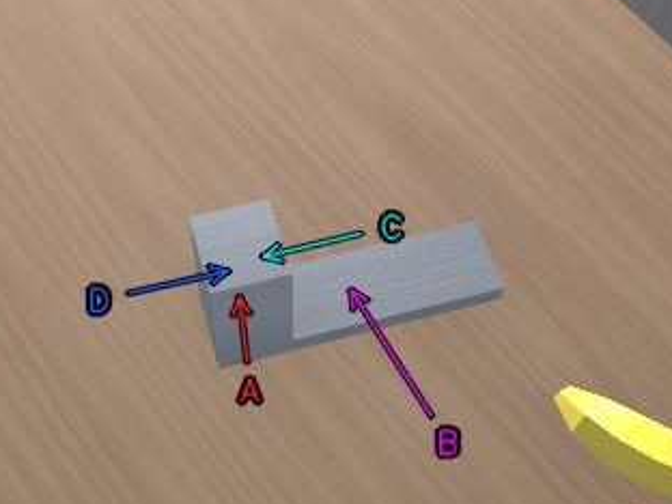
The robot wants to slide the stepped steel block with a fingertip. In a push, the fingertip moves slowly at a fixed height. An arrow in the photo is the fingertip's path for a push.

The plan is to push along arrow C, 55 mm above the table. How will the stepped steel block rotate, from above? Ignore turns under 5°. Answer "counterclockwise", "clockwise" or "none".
none
